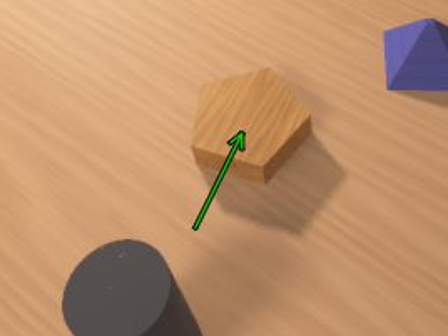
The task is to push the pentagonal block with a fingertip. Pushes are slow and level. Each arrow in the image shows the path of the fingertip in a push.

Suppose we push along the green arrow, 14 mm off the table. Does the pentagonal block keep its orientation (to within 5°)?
Yes
